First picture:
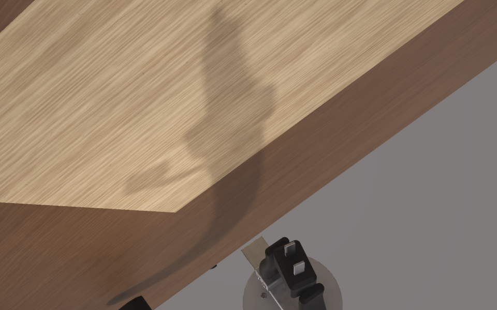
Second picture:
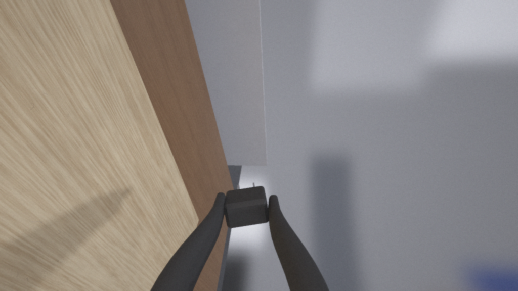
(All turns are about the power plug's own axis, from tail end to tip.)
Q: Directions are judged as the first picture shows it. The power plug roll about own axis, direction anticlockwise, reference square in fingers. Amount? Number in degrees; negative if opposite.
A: -11
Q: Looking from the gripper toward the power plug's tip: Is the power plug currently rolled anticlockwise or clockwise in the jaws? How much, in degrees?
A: 11° anticlockwise
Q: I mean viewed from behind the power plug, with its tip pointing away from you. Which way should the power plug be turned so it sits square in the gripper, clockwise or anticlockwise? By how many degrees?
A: 11° clockwise
